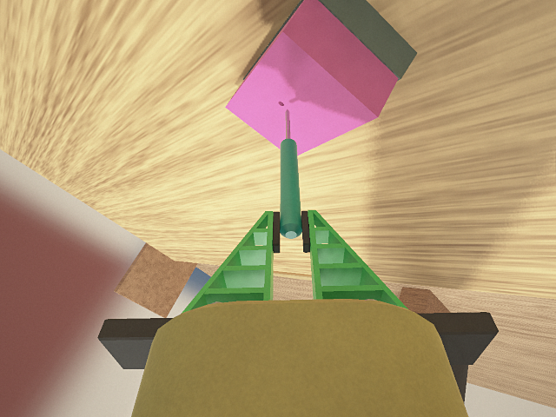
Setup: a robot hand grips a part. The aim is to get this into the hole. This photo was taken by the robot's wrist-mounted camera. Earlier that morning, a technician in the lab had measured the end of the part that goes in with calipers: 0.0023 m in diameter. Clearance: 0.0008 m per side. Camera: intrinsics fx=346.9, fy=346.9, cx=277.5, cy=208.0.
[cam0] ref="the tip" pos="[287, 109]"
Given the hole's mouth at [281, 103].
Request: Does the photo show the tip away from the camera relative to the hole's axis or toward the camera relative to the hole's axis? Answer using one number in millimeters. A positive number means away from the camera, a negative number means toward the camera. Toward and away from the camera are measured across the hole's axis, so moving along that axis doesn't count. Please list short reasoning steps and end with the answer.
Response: Tip at [287, 109], hole at [281, 103]
Gap along the axis ≈ 5.7 mm
Pushed straight in, it lands at [292, 101]
Its miss has a component of 8.0 px toward the camera
Scale that way ≈ 0.94 px/mm
Offset = 8.0 / 0.94 = 8.5 mm
=> -8.5
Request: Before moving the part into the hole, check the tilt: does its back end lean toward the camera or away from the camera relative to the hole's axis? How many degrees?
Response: Toward, 37°
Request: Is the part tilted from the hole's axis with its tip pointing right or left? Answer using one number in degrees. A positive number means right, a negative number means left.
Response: -15
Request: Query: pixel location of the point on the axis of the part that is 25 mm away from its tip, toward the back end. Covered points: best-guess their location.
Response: [288, 132]
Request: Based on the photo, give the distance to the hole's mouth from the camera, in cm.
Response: 21.3 cm
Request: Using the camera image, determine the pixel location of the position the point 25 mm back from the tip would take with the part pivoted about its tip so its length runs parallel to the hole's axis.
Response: [265, 143]
